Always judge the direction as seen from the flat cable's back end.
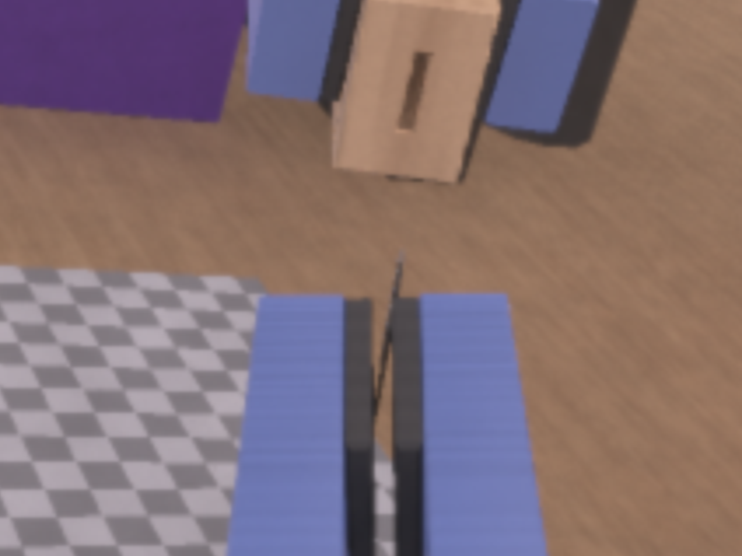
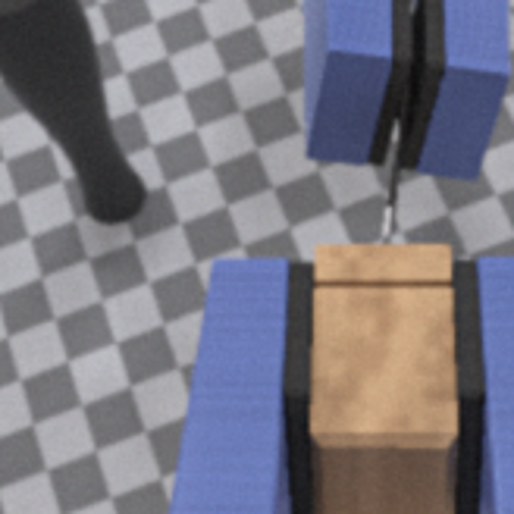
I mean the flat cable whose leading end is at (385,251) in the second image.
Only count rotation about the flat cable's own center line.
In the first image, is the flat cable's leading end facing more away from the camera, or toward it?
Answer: Away
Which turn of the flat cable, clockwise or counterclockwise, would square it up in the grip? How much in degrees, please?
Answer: 10.9° counterclockwise
